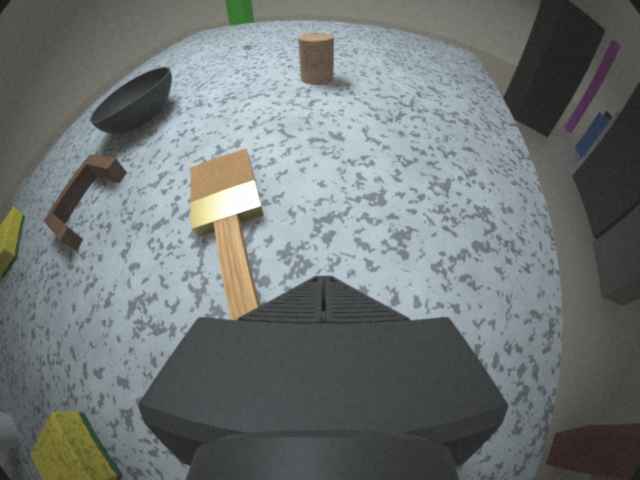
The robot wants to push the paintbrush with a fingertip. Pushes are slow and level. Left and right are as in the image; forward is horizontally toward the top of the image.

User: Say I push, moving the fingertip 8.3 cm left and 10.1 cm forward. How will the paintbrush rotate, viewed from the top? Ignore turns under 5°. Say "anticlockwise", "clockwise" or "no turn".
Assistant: anticlockwise
